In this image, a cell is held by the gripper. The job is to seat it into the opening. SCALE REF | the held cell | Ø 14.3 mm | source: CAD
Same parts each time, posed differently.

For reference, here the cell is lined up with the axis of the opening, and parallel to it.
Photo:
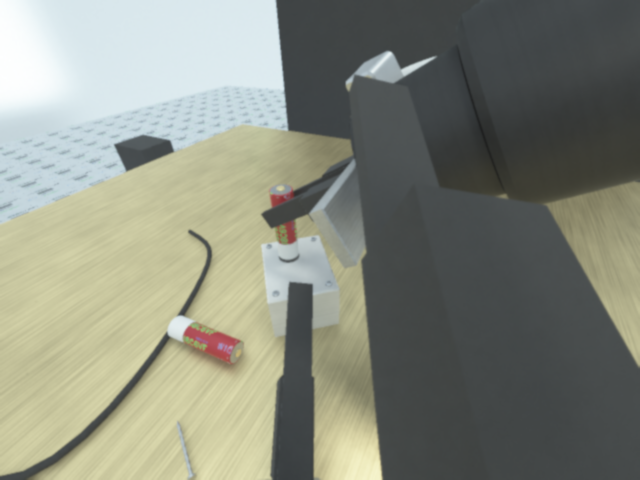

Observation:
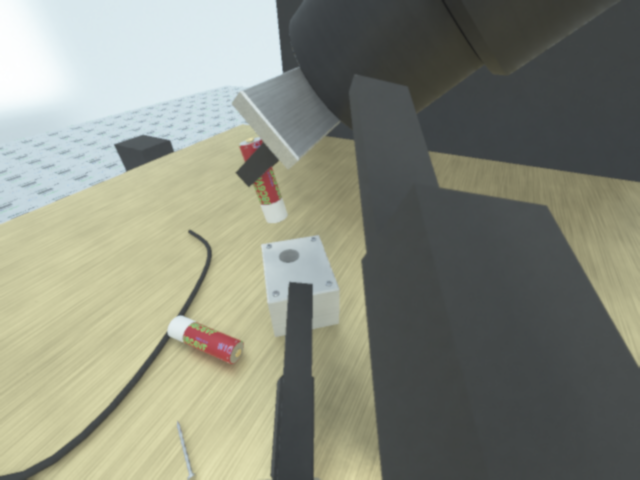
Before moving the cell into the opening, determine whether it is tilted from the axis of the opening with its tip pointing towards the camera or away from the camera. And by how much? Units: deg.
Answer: Towards, 7.8 deg

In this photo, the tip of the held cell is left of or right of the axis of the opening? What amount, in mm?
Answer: Left, 4.6 mm

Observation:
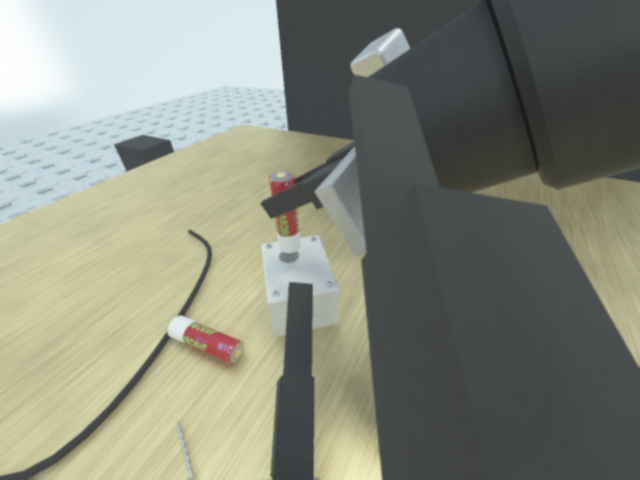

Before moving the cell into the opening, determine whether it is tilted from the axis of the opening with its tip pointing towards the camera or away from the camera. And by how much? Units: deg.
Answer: 0.0 deg

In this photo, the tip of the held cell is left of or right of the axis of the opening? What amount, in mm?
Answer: Right, 1.3 mm

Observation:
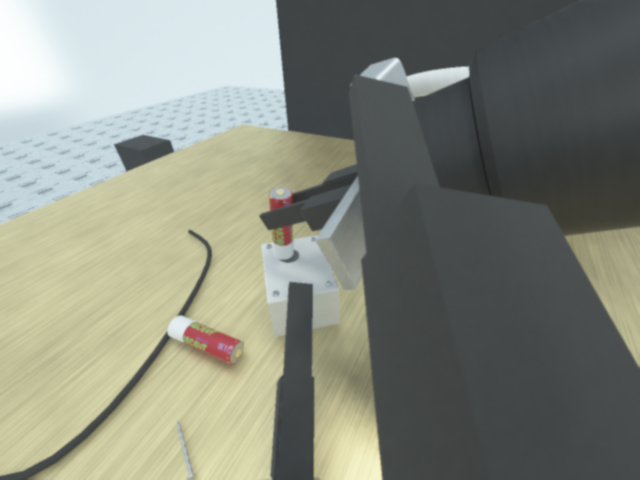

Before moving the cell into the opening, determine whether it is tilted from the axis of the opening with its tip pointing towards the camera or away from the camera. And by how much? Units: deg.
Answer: Away, 4.5 deg

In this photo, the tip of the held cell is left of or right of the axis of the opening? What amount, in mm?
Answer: Left, 3.7 mm

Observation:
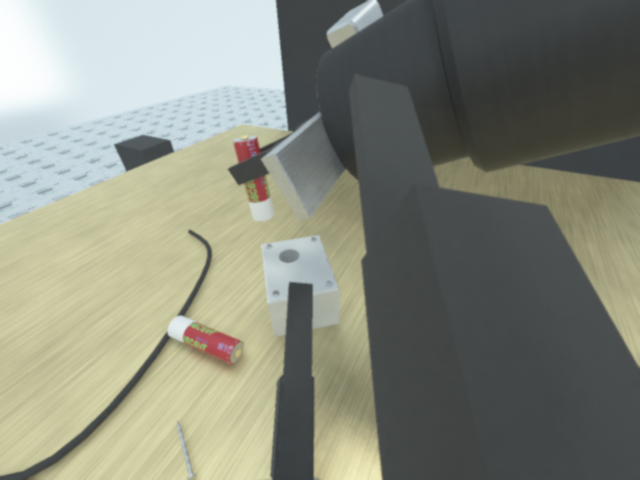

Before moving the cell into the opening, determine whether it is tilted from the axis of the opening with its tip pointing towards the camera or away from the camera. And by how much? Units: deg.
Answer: Towards, 7.7 deg

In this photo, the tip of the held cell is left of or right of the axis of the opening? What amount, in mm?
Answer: Left, 12.9 mm

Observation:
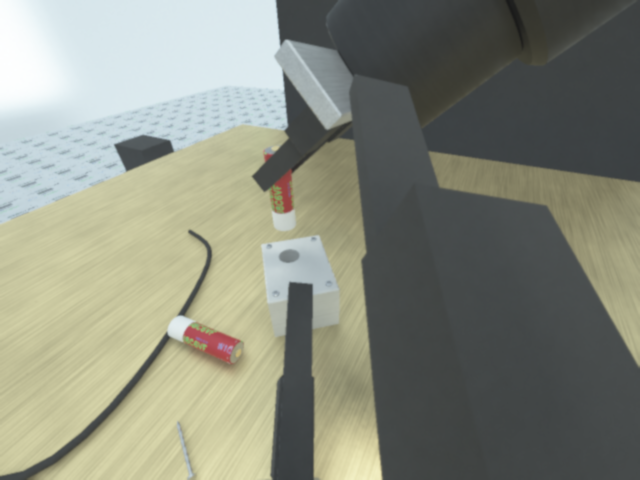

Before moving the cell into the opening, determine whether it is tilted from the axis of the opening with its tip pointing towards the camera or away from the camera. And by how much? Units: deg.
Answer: Towards, 0.2 deg

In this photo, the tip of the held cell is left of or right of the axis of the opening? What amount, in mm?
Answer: Left, 0.2 mm
